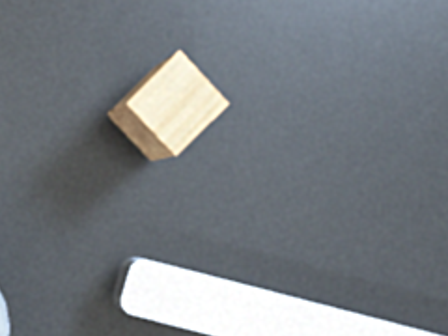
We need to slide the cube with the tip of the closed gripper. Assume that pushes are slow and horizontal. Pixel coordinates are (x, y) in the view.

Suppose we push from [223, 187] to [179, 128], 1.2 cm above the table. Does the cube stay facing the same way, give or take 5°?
Yes
